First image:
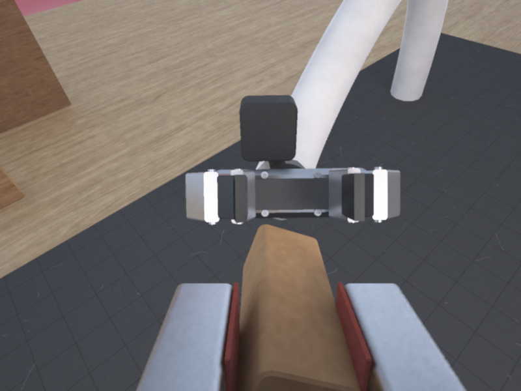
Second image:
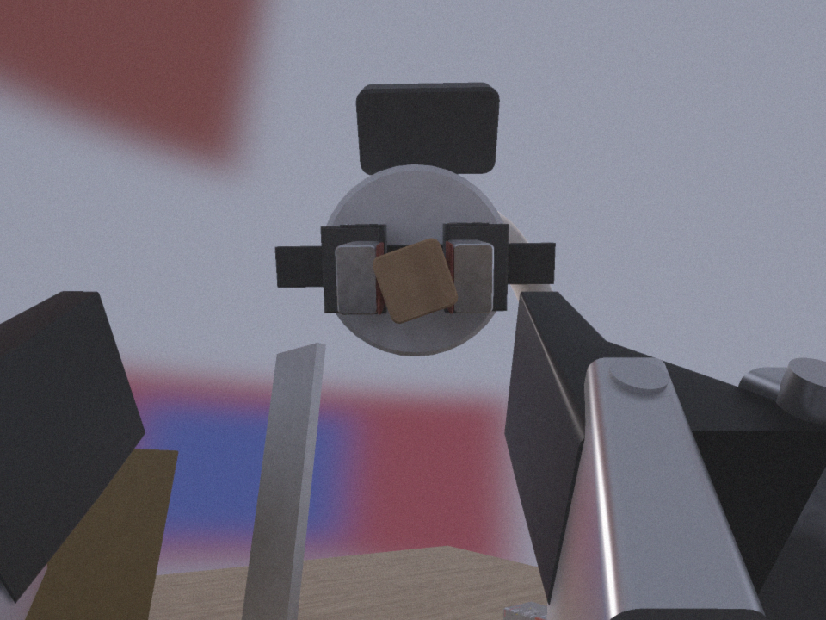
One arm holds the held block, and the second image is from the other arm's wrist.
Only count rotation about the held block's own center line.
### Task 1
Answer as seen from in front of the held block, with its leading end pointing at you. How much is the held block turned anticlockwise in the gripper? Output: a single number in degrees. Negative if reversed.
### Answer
19
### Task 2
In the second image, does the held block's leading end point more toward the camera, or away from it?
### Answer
toward
